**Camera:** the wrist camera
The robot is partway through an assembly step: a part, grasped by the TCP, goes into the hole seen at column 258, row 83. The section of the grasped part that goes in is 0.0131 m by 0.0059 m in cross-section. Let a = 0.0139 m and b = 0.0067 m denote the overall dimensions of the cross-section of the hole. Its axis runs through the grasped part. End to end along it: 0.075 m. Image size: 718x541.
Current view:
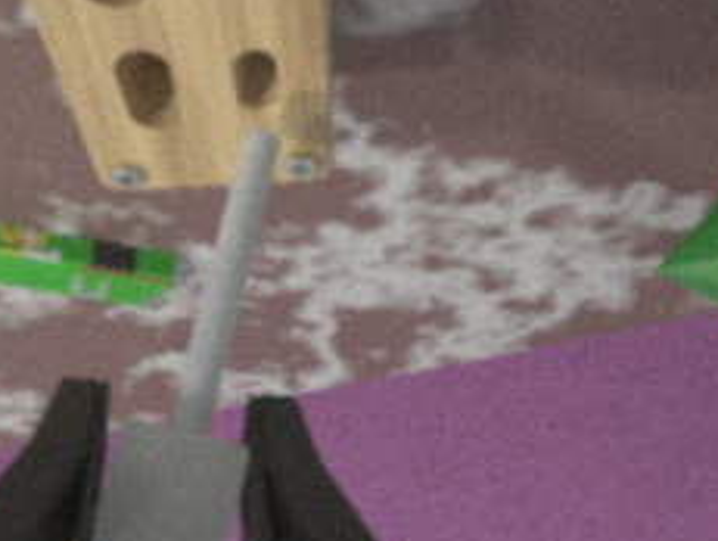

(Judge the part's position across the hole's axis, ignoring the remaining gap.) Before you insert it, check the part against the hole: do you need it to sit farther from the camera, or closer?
Closer
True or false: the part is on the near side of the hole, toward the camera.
False
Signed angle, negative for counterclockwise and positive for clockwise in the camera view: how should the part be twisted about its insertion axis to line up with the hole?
-13.8°
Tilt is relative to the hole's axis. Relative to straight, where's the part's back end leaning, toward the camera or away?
It's leaning away from the camera.
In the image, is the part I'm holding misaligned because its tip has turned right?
Yes
